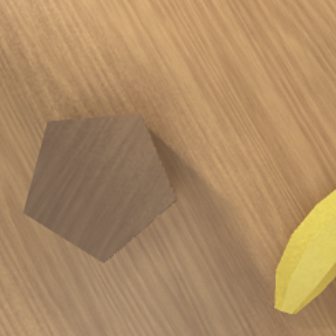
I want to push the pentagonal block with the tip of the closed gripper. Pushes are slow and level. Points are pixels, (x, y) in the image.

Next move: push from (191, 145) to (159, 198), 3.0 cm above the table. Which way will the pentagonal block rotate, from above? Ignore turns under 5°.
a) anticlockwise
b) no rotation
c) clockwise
c
